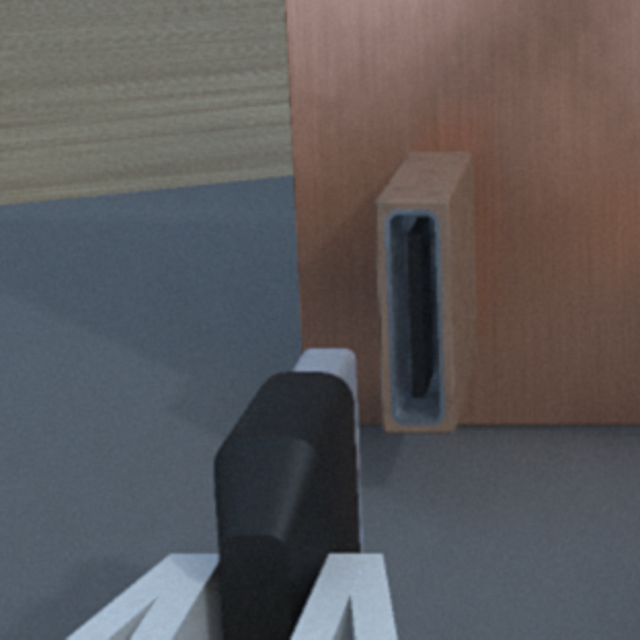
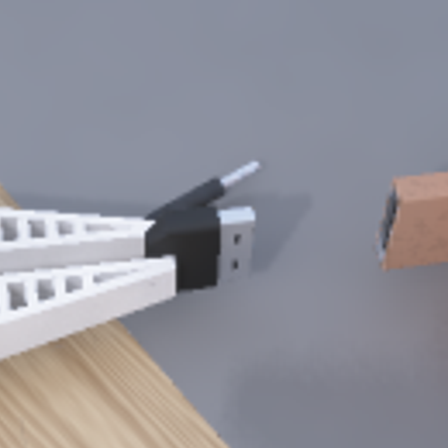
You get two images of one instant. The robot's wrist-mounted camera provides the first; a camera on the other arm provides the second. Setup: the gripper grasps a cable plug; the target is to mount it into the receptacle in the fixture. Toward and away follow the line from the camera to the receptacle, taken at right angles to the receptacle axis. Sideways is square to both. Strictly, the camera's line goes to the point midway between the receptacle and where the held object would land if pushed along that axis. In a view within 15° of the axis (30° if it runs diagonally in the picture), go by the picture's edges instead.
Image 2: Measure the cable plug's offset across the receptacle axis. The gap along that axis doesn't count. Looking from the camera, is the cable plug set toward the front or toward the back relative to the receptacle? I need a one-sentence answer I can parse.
It is set toward the back.

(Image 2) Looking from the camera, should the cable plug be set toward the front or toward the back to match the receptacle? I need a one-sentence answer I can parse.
It should be set toward the front.
